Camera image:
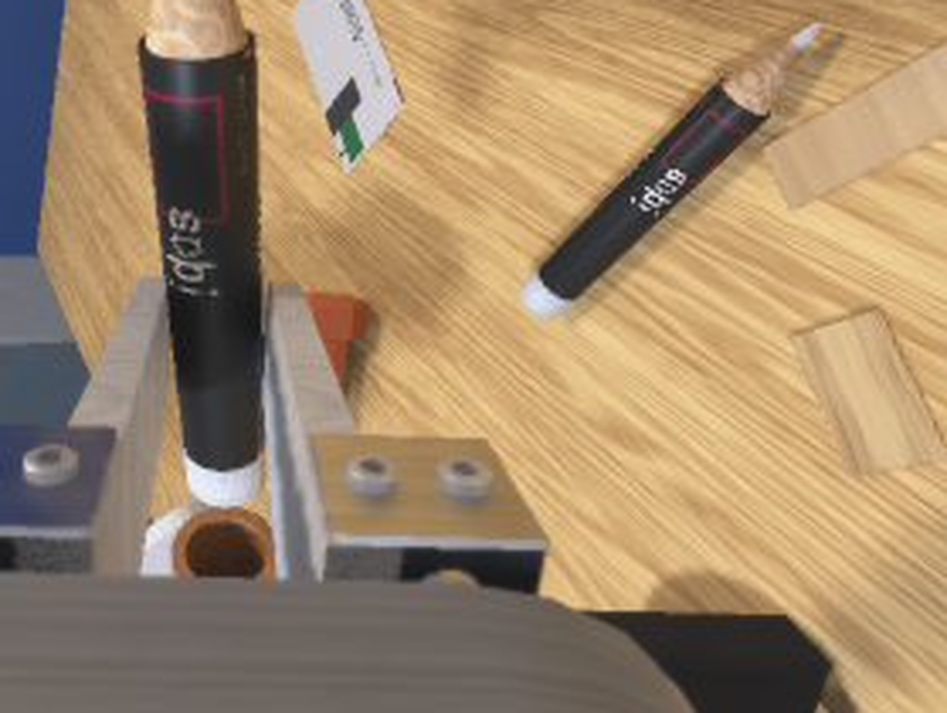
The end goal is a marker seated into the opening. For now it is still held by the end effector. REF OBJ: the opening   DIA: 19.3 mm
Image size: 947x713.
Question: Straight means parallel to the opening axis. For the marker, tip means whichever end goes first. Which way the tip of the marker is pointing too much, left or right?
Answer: It points too much to the right.
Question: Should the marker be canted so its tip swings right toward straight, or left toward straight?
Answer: Left
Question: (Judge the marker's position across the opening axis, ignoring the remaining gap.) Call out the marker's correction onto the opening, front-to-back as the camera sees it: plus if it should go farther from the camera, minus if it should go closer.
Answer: +3 mm
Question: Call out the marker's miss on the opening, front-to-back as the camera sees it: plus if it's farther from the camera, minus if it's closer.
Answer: -3 mm
